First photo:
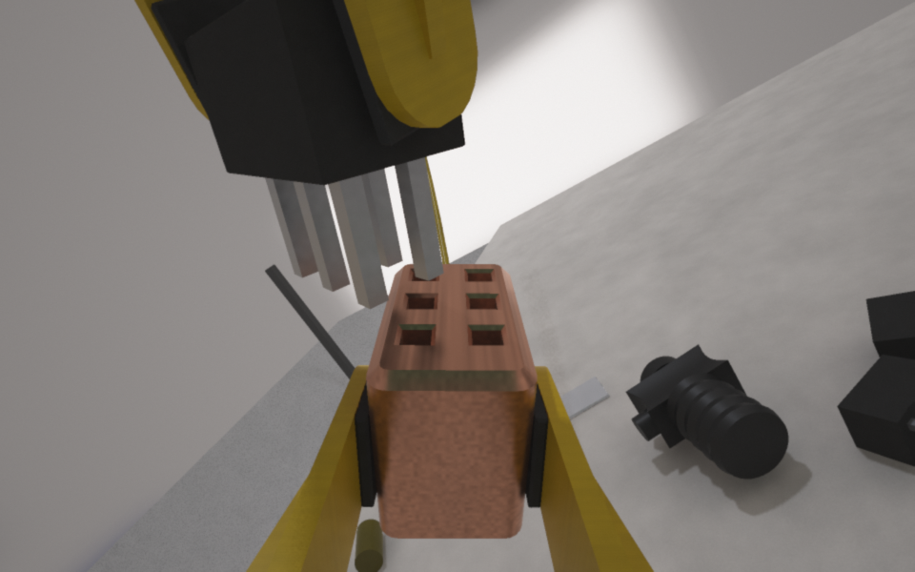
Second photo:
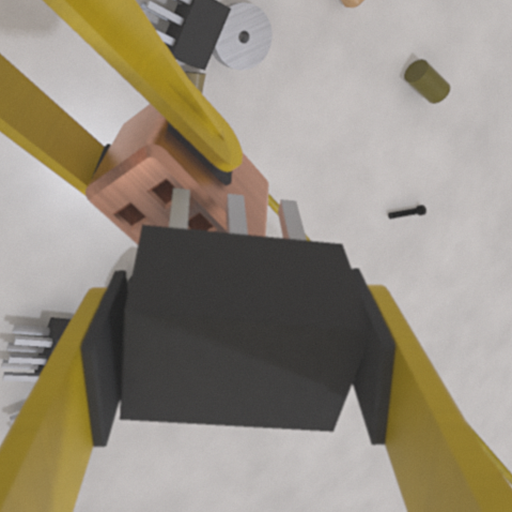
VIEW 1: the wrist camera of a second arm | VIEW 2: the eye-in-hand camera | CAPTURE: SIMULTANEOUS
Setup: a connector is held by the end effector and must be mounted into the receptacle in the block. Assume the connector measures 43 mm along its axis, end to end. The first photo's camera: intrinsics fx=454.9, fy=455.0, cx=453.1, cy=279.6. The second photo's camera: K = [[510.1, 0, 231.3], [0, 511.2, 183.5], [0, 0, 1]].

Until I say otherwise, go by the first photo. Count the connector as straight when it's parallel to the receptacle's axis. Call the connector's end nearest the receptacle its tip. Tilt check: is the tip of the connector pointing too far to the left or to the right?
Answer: right

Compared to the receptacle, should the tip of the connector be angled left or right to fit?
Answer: Left.

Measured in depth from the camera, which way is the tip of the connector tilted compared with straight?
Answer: Toward the camera

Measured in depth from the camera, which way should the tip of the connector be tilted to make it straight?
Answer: Away from the camera

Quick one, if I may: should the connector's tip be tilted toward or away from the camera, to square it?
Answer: Away

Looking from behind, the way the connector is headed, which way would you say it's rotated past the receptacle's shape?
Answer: Counterclockwise.

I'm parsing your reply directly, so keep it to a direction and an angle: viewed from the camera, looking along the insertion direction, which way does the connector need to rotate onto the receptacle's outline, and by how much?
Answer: clockwise 43.1°

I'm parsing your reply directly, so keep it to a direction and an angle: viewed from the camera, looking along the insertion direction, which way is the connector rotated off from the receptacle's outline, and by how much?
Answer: counterclockwise 43.1°

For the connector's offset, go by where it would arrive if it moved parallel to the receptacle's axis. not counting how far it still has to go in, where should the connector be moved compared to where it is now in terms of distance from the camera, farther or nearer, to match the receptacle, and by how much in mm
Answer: nearer, 2 mm

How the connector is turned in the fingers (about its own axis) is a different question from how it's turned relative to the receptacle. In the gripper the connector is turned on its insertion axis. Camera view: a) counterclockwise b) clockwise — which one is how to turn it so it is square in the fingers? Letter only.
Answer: a

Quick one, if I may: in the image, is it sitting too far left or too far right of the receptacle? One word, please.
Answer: left

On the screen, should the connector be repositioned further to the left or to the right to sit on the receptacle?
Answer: It should be repositioned further to the right.
